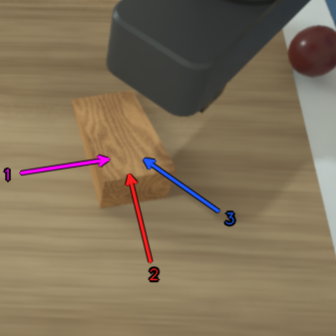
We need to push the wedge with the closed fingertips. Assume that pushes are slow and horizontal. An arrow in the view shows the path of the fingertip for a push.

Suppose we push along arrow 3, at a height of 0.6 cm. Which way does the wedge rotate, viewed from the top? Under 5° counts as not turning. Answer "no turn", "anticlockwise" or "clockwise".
no turn
